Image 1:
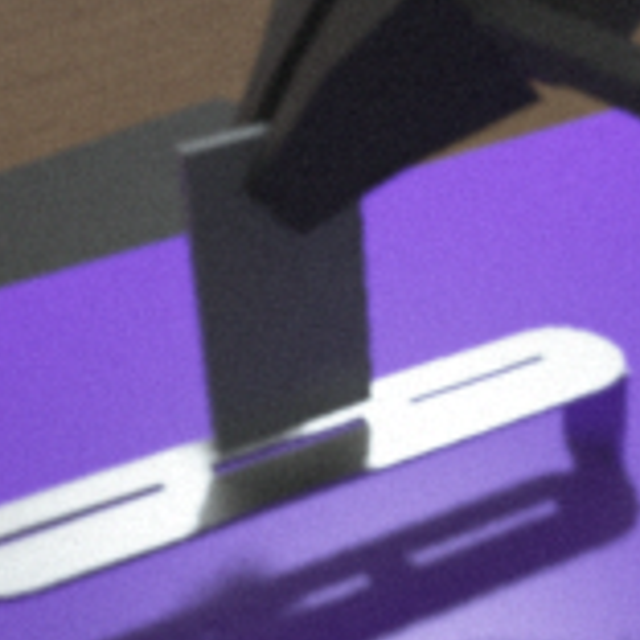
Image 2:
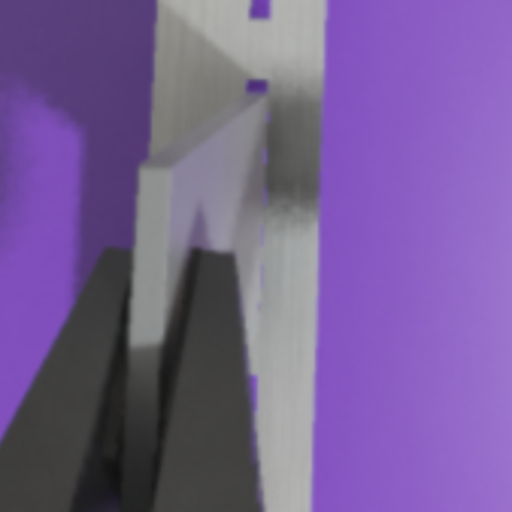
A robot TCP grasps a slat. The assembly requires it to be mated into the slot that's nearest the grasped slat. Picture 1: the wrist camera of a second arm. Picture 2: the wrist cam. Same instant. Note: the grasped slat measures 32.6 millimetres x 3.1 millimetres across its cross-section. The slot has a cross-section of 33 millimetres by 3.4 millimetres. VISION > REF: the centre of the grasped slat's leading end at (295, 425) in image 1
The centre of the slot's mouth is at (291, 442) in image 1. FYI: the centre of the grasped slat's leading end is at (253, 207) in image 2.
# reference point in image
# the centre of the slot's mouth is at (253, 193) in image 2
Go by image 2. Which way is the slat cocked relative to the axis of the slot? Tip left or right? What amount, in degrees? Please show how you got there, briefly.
Tip at (253, 207)
50 mm back along its center line: (172, 319)
If it were straight, that would be at (186, 335)
The difference has a component of 14.7 px left
At about 10.06 px/mm, that's 14.7 / 10.06 = 1.5 mm
Its rear end leans asin(1.5 / 50) = 2° that way, so its tip points right
So: 2° right
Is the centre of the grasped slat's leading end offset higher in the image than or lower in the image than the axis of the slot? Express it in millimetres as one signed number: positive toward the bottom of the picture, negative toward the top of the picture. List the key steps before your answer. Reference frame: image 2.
Tip at (253, 207), slot at (253, 193)
Gap along the axis ≈ 3.0 mm
Pushed straight in, it lands at (255, 202)
Its miss has a component of 9.4 px toward the bottom of the picture
Scale that way ≈ 7.0 px/mm
Offset = 9.4 / 7.0 = 1.3 mm
So: 1.3
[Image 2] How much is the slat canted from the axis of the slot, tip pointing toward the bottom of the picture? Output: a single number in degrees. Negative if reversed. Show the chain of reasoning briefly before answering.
Tip at (253, 207)
50 mm back along its center line: (172, 319)
If it were straight, that would be at (186, 335)
The difference has a component of 15.0 px toward the top of the picture
At about 10.76 px/mm, that's 15.0 / 10.76 = 1.4 mm
Its rear end leans asin(1.4 / 50) = 2° that way, so its tip points toward the bottom of the picture
So: 2
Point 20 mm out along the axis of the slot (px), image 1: (284, 349)
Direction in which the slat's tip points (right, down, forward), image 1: [0.01, 0.84, 0.54]
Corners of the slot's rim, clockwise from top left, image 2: (246, 79), (268, 80), (260, 310), (237, 309)
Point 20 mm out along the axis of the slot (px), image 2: (233, 229)
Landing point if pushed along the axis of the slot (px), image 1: (296, 439)
